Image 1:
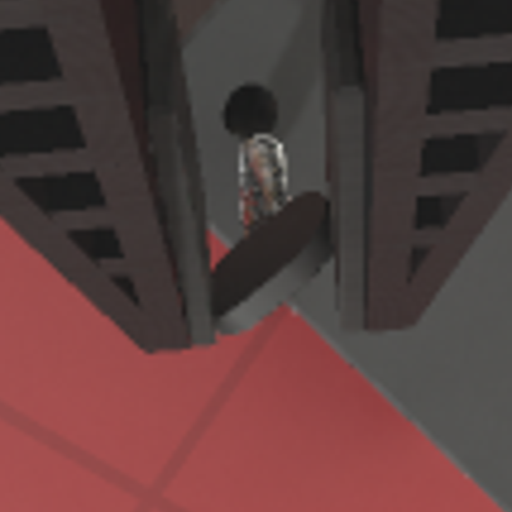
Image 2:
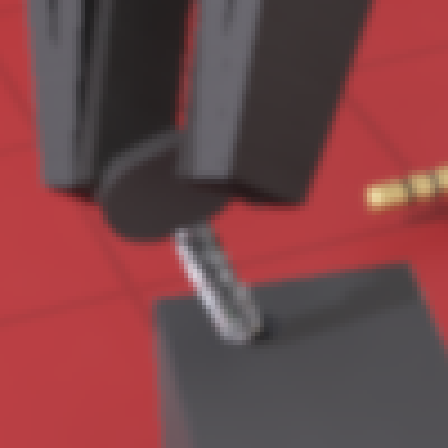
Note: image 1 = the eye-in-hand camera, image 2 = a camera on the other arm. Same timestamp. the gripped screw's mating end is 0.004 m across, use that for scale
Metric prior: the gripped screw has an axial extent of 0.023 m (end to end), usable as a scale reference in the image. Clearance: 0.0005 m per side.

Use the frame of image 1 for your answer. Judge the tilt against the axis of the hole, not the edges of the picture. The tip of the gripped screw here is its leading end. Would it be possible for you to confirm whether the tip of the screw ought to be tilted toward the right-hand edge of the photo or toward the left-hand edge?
It ought to be tilted toward the left-hand edge.

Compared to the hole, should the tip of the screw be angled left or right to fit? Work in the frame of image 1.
Left.

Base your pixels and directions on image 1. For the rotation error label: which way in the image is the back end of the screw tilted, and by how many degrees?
Left, 14°

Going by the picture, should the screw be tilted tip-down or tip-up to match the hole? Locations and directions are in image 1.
tip-down

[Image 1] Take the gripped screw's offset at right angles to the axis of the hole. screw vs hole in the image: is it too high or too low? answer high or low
low

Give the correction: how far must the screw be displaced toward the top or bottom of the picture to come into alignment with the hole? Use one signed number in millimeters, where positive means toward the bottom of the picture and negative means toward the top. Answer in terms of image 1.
-3.2 mm
